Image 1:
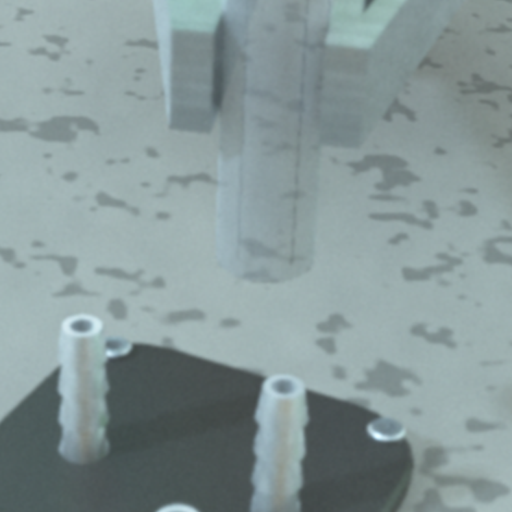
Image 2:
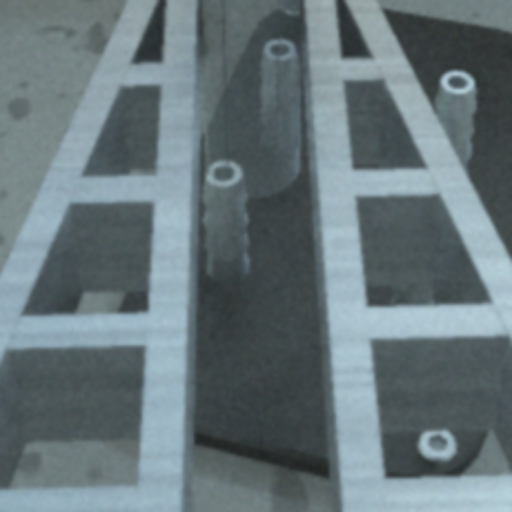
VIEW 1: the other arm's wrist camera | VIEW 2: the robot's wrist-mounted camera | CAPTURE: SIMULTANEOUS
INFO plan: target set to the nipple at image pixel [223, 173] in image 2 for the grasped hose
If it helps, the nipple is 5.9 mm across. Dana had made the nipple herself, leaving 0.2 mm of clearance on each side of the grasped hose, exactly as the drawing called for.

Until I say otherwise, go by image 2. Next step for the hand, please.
Shift the grasped hose 3.6 mm to the left and 9.7 mm away from the viewer. Then push it straight on.
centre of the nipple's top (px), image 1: x=284, y=386
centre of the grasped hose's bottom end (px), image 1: x=265, y=258
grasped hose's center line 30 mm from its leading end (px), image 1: x=277, y=9
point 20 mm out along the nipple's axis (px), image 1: x=295, y=232
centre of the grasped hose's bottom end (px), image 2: x=252, y=166
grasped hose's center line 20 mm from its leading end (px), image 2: x=251, y=36
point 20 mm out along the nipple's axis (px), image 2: x=219, y=56
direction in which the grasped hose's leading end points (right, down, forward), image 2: [0.00, 0.80, 0.60]
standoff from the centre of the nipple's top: 10.8 mm
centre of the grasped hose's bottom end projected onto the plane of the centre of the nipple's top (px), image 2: x=254, y=228
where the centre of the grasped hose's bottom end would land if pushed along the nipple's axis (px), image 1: x=260, y=336
